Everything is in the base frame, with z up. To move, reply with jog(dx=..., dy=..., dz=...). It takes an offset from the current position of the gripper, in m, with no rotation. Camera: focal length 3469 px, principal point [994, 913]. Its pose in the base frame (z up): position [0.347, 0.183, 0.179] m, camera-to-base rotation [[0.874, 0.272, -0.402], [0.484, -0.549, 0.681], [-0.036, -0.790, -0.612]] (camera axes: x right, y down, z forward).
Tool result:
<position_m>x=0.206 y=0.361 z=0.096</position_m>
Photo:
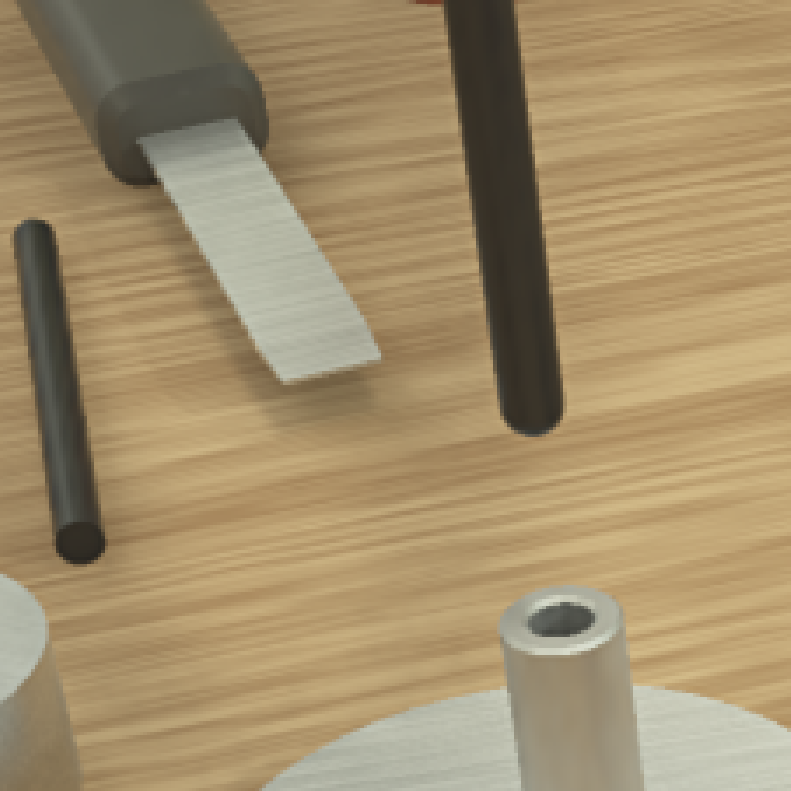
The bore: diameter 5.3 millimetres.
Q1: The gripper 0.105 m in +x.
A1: jog(dx=0.105, dy=0.000, dz=0.000)
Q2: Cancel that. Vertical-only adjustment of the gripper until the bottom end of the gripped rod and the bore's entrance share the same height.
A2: jog(dx=0.000, dy=0.000, dz=-0.016)
